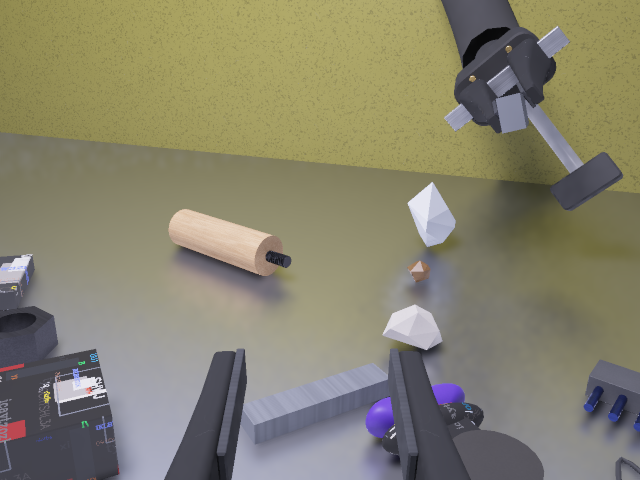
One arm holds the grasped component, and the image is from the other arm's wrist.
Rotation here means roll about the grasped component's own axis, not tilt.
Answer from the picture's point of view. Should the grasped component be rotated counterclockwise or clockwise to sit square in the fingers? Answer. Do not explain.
counterclockwise
